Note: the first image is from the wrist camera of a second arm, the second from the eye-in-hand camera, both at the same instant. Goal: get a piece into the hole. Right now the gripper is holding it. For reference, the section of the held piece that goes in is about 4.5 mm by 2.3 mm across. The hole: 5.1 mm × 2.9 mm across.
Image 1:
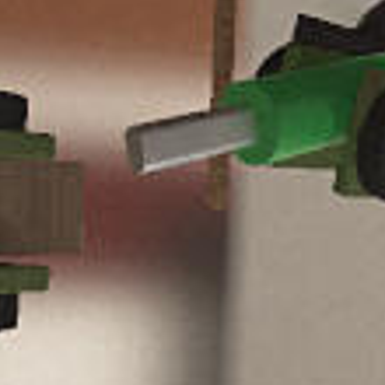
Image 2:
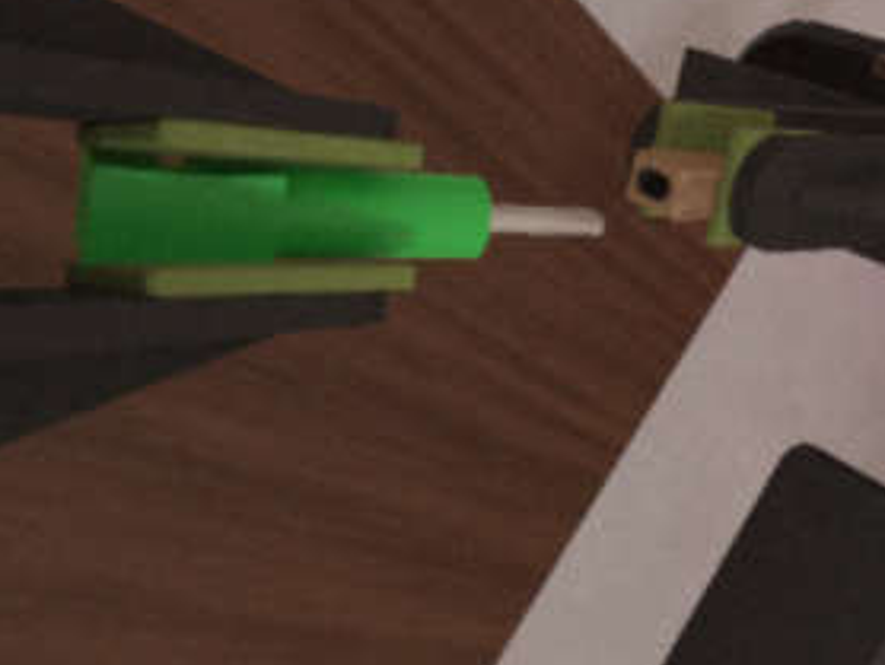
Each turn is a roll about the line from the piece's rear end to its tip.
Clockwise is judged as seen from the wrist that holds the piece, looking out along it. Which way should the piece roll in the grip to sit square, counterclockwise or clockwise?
counterclockwise
